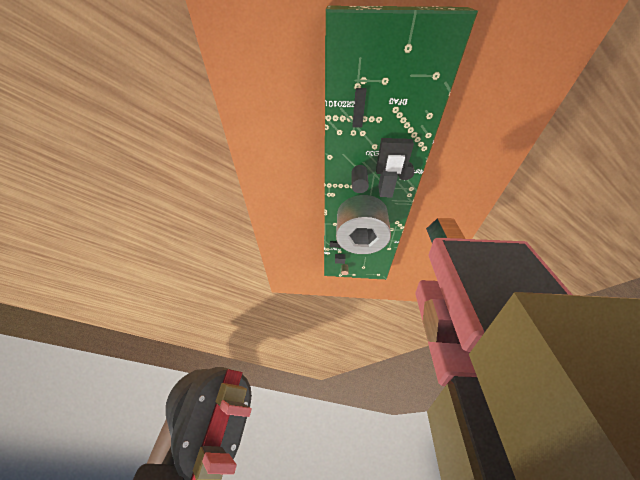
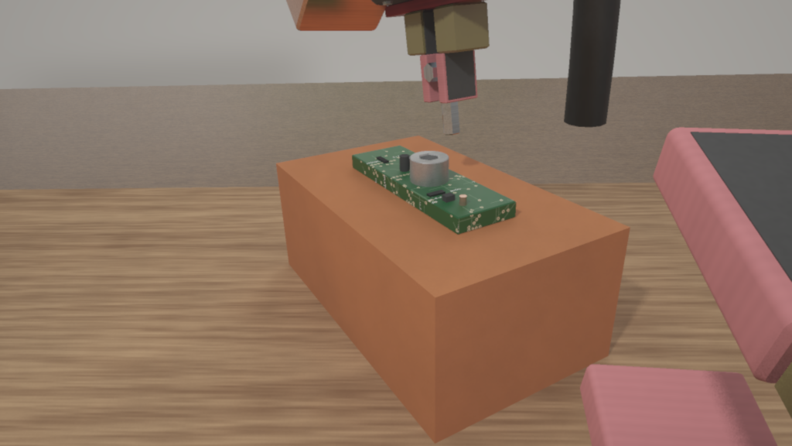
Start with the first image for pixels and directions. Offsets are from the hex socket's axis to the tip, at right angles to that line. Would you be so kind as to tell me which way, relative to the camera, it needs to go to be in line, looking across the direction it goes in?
Away from the camera

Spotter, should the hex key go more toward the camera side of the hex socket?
No

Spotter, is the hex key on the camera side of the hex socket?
Yes

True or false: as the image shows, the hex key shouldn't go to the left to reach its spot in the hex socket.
False

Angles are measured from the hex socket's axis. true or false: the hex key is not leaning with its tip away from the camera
false

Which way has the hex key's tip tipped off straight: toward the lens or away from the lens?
Away from the lens, by 8°.
